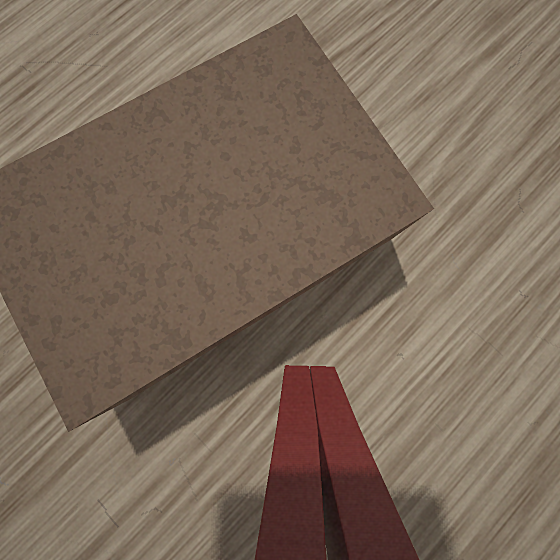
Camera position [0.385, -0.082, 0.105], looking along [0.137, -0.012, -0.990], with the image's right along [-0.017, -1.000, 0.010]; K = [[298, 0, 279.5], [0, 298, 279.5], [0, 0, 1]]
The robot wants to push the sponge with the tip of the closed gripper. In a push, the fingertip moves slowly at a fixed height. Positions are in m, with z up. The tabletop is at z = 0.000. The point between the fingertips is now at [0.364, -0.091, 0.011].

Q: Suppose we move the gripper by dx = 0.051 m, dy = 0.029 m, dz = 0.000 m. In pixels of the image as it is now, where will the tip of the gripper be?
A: [215, 226]

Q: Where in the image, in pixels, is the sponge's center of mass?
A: [207, 220]

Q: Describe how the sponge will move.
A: It slides along with almost no turn.

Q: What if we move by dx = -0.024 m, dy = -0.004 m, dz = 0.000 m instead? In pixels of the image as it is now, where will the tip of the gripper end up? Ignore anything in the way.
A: [325, 472]
